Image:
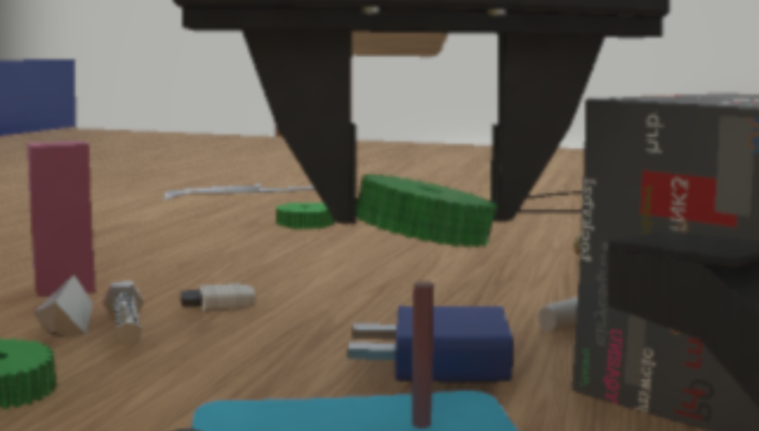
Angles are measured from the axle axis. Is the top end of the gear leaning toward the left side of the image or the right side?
Right side
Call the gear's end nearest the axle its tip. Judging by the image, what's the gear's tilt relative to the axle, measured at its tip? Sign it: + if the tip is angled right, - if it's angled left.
-12°
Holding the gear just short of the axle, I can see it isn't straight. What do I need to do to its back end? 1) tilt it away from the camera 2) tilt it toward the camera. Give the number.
2
